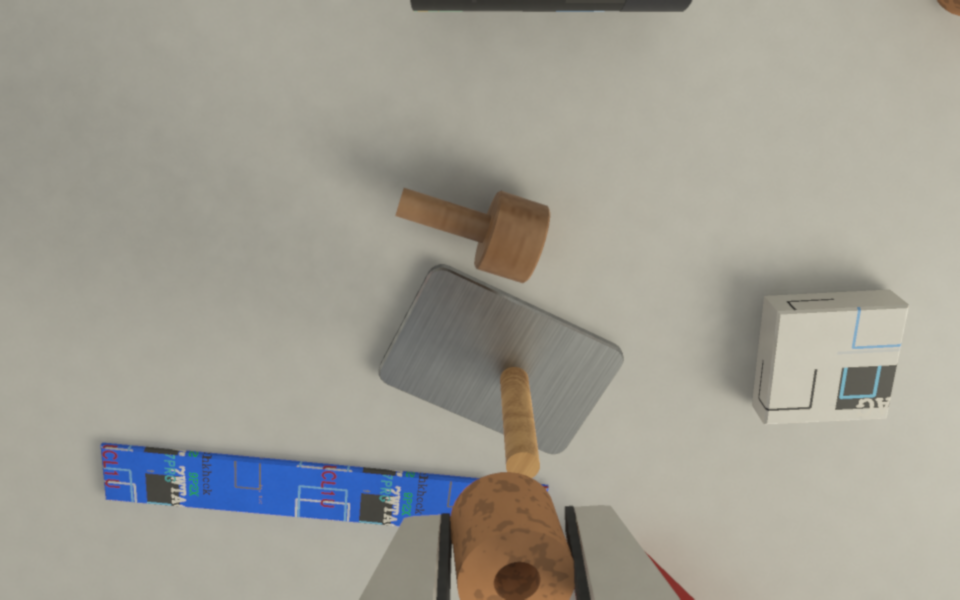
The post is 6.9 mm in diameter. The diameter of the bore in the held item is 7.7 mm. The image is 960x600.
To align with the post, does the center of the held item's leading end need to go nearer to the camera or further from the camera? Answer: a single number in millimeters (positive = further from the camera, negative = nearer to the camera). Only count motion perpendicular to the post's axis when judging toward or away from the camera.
-1.5
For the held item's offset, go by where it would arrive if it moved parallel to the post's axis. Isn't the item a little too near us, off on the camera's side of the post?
No
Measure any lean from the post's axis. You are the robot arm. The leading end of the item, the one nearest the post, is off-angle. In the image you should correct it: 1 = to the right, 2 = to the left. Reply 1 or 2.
1
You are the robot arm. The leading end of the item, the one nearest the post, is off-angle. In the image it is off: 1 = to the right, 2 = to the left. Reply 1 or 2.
2
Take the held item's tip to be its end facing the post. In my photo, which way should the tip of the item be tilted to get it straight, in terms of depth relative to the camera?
Toward the camera
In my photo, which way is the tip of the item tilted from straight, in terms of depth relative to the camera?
Away from the camera
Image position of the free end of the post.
[523, 466]
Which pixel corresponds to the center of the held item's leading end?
[502, 517]
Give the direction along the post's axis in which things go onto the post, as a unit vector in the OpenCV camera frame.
[-0.01, -0.41, 0.91]
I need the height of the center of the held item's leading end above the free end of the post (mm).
13.0 mm
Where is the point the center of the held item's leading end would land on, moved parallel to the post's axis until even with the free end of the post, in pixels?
[500, 474]
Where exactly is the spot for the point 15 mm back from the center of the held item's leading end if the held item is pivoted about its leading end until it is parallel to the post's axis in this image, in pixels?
[505, 578]
